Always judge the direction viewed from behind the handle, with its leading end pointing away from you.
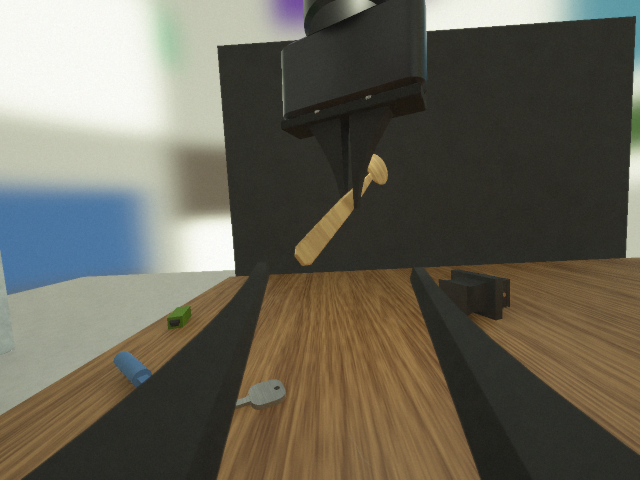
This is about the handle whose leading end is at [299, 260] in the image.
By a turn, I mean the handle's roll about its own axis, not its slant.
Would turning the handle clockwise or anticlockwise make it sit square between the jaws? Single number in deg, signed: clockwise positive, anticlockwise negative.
-24
